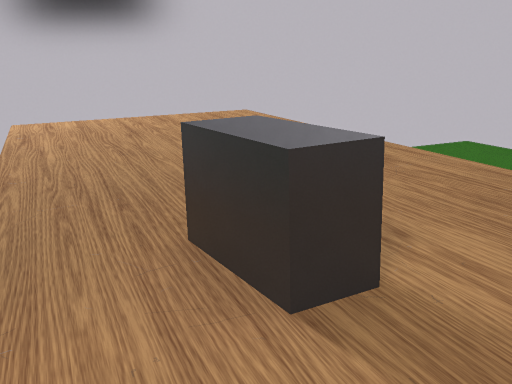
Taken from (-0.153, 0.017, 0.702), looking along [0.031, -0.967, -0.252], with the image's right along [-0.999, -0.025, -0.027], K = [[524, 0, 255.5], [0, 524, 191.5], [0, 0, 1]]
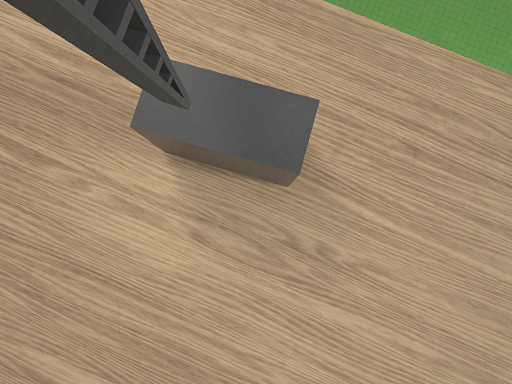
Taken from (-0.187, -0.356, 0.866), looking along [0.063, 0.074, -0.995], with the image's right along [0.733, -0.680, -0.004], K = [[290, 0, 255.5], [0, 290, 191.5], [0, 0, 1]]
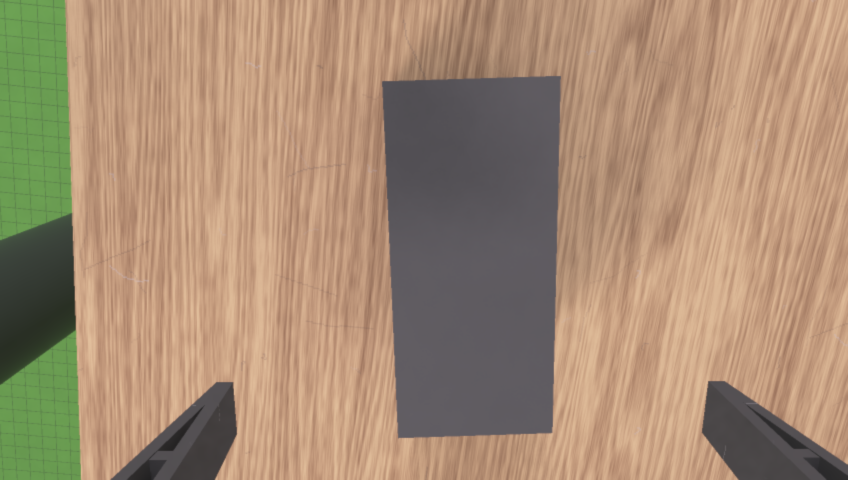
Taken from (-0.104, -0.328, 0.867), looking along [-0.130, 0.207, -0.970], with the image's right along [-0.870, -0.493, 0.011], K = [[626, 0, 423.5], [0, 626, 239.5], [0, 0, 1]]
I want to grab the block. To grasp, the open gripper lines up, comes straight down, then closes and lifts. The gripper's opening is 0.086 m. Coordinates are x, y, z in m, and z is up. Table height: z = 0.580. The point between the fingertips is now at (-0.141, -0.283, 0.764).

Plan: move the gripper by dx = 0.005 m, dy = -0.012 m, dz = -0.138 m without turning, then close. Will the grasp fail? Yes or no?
No
